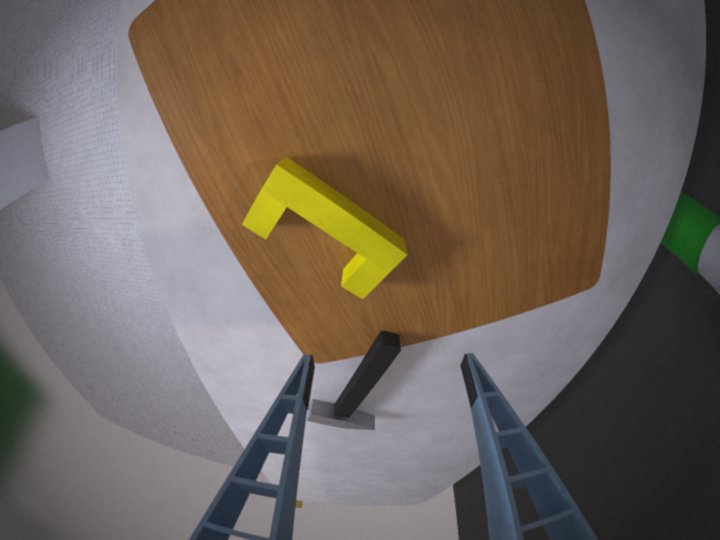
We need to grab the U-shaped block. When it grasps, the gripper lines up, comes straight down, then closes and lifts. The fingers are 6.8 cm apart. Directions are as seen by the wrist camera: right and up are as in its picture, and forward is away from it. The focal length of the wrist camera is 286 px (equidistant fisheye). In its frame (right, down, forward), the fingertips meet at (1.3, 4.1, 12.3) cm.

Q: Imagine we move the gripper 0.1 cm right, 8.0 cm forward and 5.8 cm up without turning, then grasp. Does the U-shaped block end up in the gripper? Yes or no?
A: Yes
